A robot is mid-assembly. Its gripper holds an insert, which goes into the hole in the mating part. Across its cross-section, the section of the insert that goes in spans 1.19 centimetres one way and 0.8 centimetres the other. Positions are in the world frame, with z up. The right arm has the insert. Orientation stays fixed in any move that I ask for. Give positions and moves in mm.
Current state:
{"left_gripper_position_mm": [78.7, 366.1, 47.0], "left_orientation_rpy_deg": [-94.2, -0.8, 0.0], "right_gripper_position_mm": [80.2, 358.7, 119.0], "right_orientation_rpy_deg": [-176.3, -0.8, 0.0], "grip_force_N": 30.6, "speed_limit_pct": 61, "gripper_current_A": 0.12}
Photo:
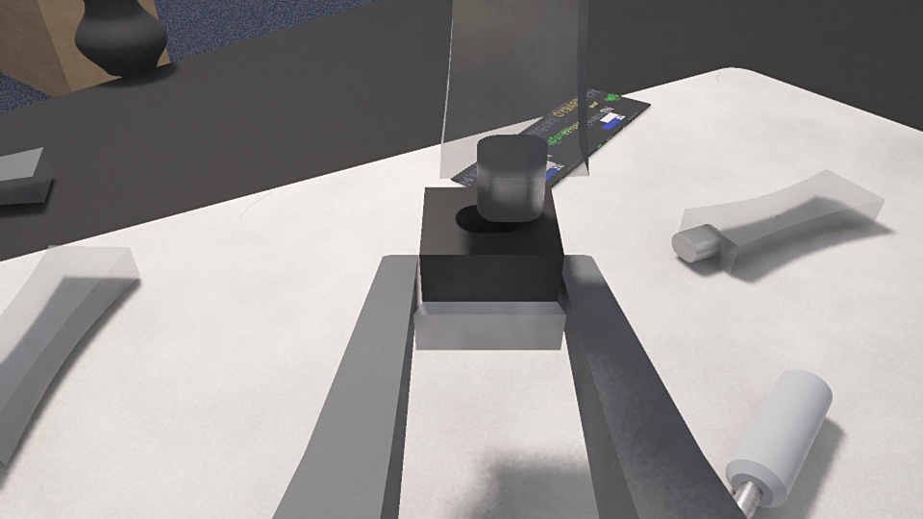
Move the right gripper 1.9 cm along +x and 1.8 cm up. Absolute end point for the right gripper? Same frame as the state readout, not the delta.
[99.2, 358.7, 137.0]
